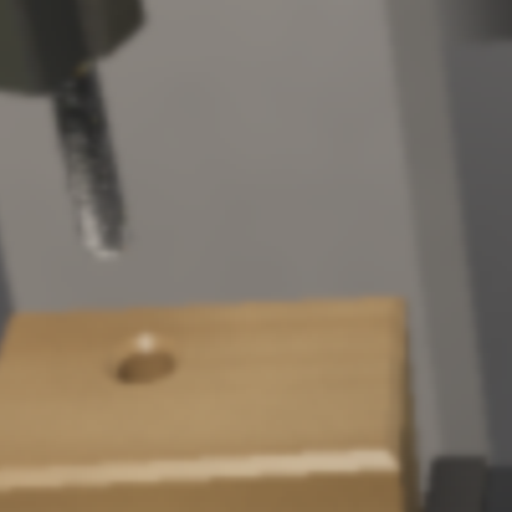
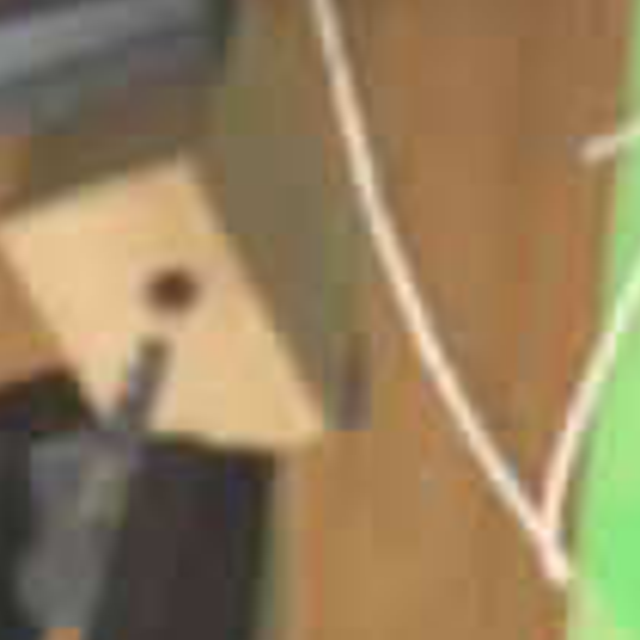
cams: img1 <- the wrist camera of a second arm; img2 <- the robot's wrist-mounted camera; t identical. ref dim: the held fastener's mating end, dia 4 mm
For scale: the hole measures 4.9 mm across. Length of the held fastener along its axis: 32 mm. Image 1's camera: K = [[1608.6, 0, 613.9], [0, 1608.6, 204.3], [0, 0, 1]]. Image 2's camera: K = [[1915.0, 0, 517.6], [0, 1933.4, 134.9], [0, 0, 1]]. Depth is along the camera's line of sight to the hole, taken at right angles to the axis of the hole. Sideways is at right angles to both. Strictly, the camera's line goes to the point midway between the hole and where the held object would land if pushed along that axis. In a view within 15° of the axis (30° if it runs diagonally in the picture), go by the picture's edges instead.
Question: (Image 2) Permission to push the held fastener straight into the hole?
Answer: No. Shift the held fastener 1 mm away from the camera. Then push it straight in.
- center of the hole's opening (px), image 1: x=144, y=359
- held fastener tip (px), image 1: x=106, y=243
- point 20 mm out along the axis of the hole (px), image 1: x=105, y=160
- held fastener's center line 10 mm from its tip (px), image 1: x=85, y=139
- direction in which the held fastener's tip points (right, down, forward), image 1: [-0.01, 0.82, 0.57]
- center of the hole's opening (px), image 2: x=174, y=294
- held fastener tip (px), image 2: x=152, y=350
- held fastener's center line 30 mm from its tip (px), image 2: x=80, y=571
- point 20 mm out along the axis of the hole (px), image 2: x=136, y=417
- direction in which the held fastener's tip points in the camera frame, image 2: [0.02, -0.48, 0.87]
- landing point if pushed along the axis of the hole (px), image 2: x=173, y=281
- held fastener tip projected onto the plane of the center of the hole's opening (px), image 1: x=129, y=356
